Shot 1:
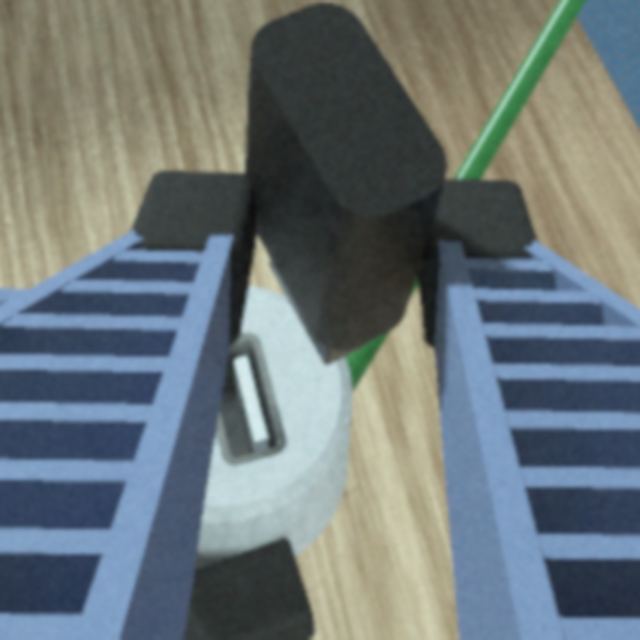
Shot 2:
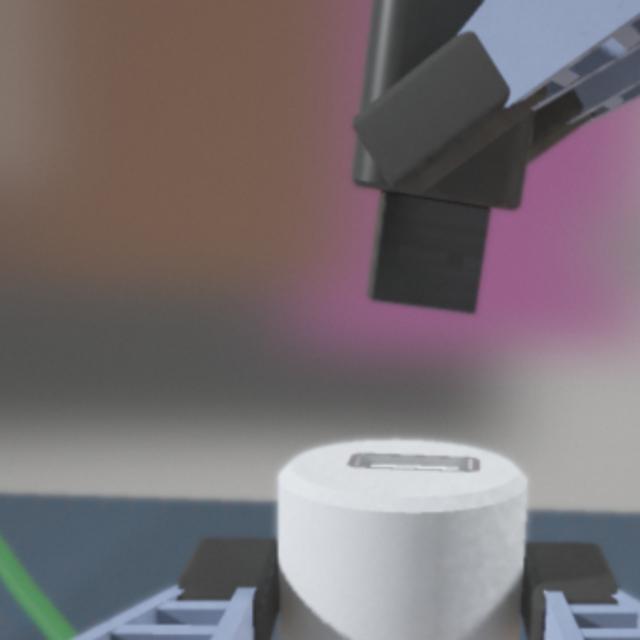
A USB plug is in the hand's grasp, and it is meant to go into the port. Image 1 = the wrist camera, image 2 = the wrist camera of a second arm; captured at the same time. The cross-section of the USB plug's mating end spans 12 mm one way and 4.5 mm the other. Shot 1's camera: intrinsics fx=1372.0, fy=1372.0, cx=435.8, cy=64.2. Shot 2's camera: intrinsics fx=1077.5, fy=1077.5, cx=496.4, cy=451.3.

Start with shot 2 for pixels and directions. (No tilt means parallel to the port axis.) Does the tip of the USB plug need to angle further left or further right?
Further right
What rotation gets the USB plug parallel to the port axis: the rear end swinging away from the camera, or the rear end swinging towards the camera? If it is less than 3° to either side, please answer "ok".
ok
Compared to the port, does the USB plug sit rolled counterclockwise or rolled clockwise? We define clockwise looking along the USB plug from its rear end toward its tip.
Counterclockwise
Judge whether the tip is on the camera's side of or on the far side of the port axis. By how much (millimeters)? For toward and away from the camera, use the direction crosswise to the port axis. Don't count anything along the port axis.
Far side, 8.0 mm
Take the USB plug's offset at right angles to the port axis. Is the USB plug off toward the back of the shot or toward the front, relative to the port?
Toward the back
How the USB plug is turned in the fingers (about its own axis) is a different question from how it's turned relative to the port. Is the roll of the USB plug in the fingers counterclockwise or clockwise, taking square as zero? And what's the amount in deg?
Counterclockwise, 30.4°
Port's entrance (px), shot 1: (241, 397)
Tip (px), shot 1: (316, 305)
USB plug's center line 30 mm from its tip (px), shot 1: (338, 161)
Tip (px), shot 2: (420, 306)
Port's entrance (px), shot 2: (414, 462)
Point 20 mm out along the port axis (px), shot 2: (419, 278)
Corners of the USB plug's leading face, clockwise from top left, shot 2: (365, 297), (467, 310), (476, 315), (371, 301)
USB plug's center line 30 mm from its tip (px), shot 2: (458, 28)
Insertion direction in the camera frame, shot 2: [-0.04, 0.97, 0.23]
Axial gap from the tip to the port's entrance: 16.2 mm
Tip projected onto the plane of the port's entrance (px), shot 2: (417, 445)
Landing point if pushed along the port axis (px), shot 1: (315, 376)
